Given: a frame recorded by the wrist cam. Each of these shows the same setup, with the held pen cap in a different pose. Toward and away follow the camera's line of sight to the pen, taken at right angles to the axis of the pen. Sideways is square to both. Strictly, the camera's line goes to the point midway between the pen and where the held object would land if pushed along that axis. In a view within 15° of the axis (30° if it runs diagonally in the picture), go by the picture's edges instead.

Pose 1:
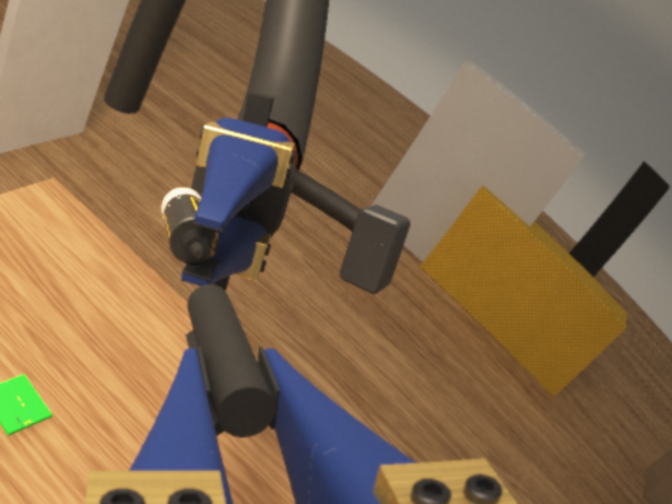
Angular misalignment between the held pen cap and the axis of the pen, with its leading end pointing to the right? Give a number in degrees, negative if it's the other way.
-1.2

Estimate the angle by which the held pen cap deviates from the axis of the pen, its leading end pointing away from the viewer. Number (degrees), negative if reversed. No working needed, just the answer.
-1.3

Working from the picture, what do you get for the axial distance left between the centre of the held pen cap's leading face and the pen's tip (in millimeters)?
25.5 mm

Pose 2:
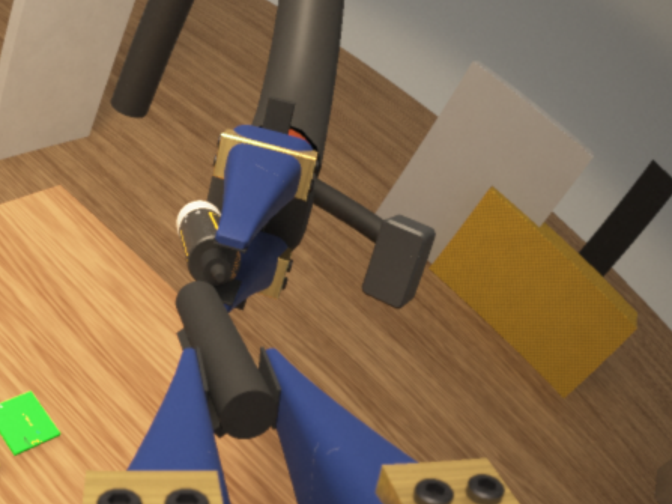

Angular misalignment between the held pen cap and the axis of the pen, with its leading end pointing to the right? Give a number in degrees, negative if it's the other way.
-4.9

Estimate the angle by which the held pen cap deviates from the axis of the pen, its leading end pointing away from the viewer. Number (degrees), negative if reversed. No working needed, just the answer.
-4.9

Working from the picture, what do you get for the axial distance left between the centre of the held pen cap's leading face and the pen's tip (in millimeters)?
5.6 mm

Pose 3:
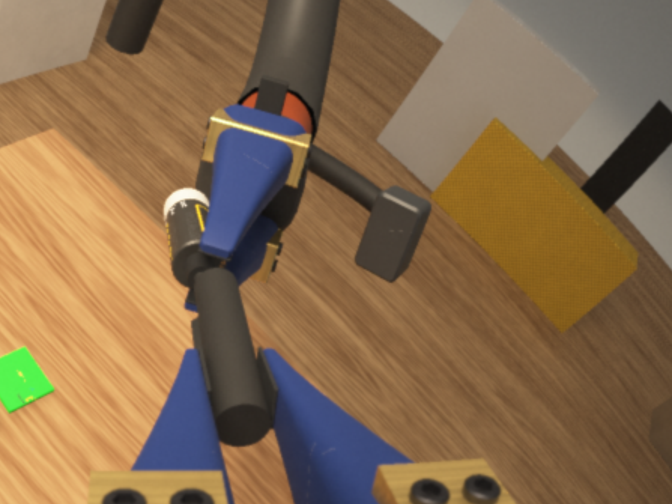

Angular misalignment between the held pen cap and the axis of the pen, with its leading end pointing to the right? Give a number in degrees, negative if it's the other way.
0.9

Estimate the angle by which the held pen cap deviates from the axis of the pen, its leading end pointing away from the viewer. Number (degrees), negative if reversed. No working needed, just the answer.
-2.6

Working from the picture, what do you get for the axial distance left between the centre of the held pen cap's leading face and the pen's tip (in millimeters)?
3.1 mm

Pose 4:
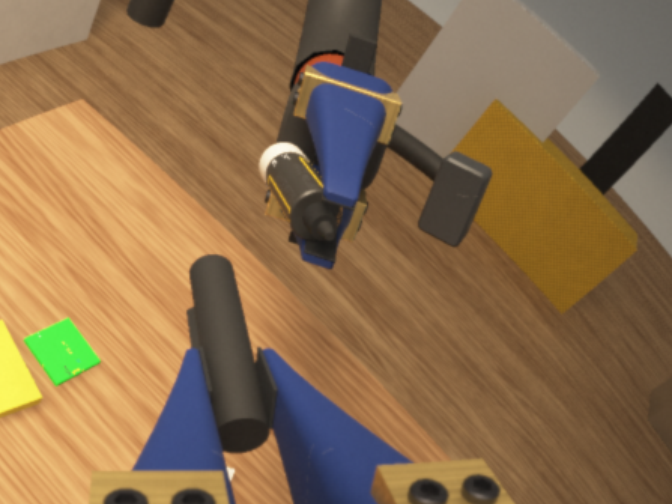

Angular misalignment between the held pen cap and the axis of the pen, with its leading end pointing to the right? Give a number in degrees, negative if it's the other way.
3.7

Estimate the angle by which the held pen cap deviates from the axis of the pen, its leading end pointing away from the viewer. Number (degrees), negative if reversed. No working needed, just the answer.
-8.9

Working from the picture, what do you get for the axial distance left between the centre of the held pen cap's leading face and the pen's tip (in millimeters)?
2.3 mm

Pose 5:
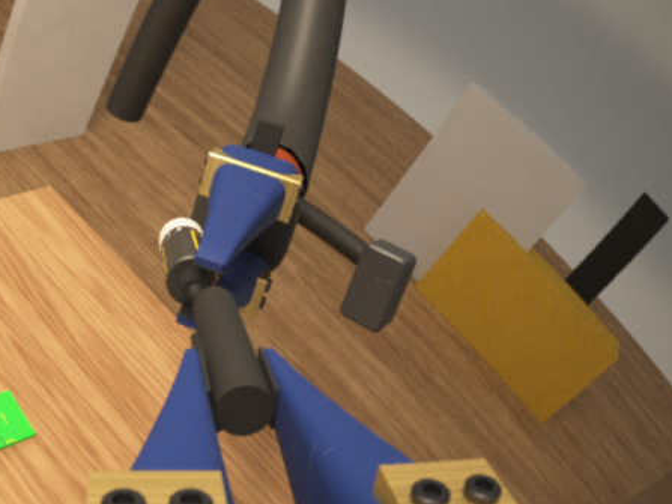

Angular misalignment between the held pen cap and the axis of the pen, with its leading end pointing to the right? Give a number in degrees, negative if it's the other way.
0.0

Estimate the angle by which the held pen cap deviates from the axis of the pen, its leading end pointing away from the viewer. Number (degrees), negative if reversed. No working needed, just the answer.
0.0

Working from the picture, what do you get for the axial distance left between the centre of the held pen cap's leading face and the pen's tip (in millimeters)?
7.7 mm

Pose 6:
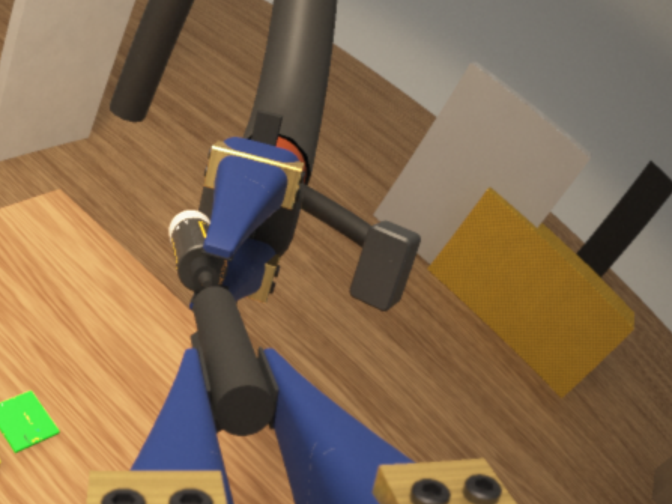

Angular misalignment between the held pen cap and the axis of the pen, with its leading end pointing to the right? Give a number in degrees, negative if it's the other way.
0.0

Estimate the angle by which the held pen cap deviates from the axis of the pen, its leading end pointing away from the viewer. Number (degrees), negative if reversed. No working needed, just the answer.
0.0

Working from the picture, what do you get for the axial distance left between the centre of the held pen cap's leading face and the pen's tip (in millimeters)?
17.9 mm

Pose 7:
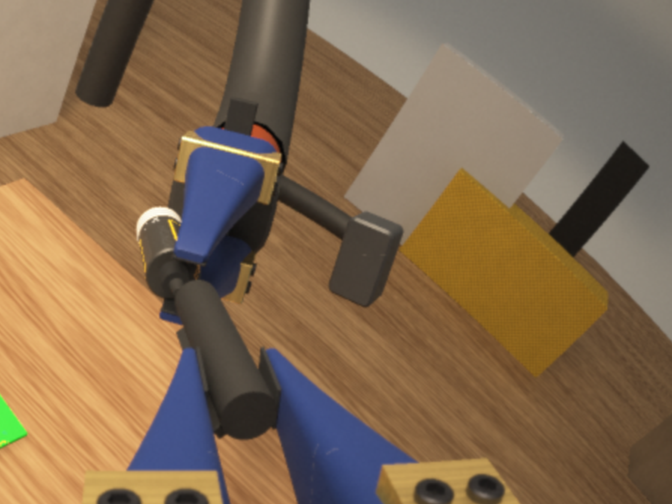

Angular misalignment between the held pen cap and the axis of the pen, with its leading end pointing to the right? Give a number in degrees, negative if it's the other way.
-2.8

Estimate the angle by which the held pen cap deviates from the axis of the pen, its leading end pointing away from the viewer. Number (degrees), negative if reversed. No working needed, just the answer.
-3.1

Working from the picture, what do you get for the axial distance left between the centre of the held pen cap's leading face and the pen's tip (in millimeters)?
0.6 mm

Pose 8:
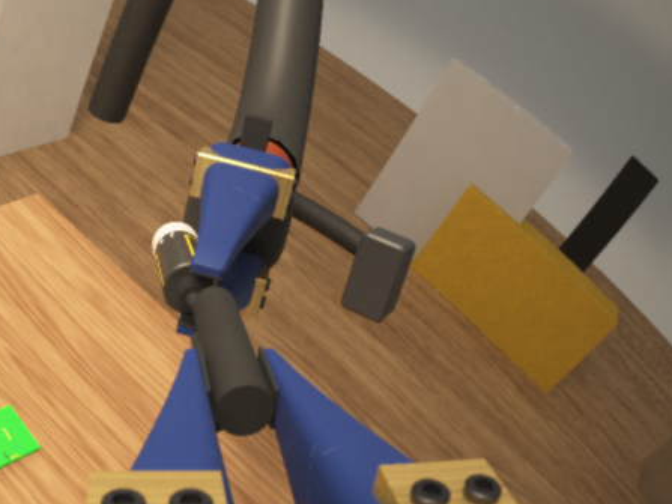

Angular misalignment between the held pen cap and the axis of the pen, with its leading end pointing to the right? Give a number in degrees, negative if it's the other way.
1.7

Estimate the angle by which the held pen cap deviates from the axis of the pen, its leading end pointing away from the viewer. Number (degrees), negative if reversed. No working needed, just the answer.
0.7

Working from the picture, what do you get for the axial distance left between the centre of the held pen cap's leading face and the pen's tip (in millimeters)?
0.3 mm
